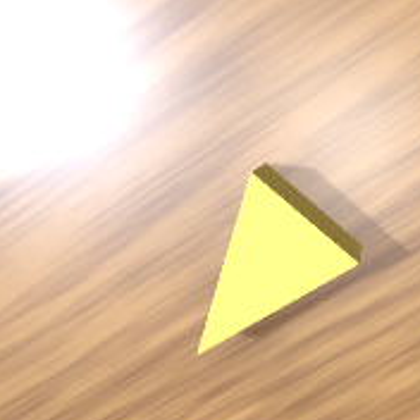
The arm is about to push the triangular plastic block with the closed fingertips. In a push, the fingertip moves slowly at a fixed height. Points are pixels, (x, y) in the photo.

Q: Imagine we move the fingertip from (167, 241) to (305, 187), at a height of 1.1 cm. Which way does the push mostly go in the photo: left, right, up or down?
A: right

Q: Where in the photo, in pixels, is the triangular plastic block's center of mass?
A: (274, 256)

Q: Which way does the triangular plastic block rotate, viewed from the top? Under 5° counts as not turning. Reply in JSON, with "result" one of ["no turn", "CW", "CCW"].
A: {"result": "CW"}
